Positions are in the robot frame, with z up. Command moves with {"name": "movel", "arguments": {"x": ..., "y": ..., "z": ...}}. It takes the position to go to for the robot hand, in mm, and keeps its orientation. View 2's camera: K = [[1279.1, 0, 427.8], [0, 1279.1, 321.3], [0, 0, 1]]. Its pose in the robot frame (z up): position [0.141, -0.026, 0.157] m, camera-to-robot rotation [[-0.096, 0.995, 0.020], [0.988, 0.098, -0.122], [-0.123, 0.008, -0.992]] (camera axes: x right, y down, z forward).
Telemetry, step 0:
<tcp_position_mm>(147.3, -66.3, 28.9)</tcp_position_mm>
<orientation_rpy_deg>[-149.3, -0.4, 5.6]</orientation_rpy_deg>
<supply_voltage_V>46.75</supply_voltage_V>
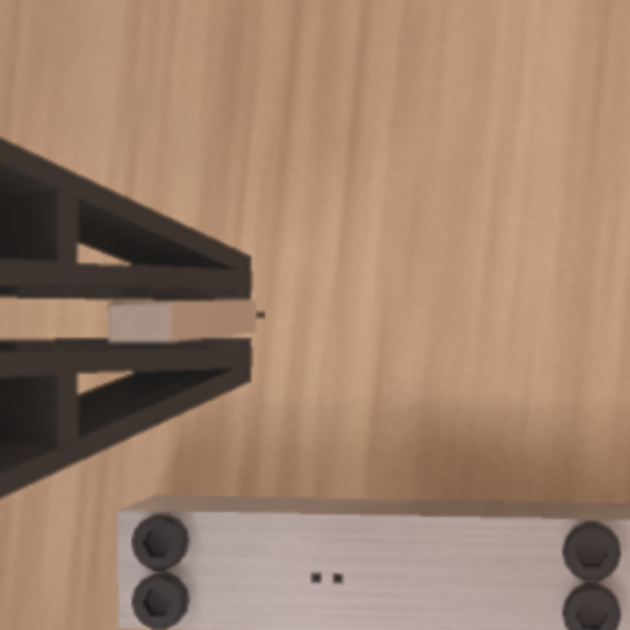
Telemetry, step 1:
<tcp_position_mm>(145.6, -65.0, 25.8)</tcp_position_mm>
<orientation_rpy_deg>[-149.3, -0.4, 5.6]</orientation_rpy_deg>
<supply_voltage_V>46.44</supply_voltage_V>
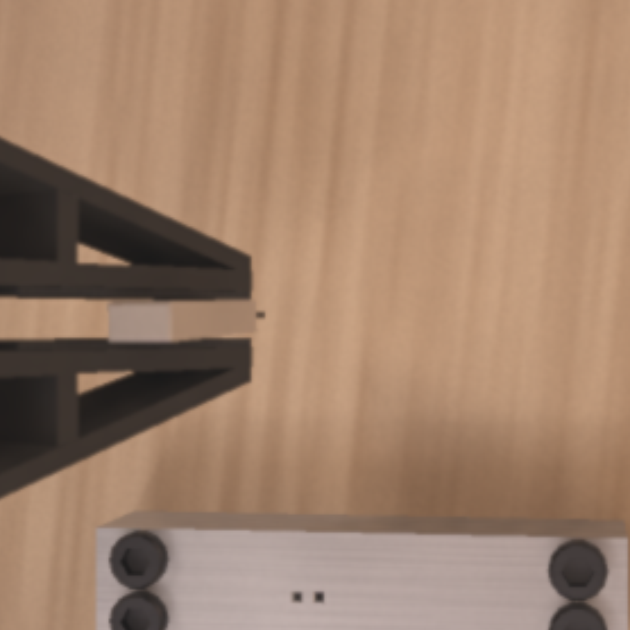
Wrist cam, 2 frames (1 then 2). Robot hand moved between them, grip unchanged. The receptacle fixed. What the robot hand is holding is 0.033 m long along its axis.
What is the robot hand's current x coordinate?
145.6 mm
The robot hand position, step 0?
(147.3, -66.3, 28.9)
